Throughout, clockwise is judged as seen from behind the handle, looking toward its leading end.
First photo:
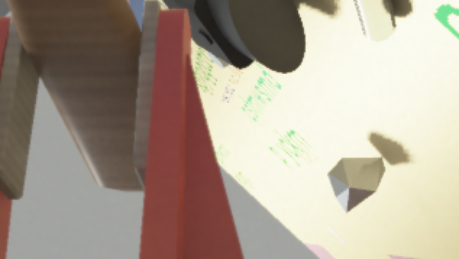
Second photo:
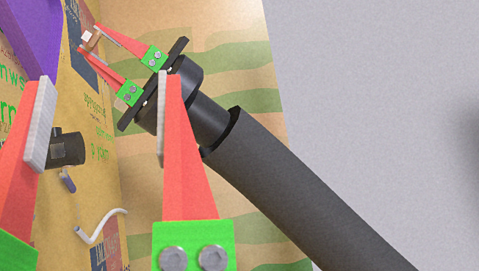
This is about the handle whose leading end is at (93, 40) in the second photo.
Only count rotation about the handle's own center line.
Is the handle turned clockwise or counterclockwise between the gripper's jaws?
Clockwise
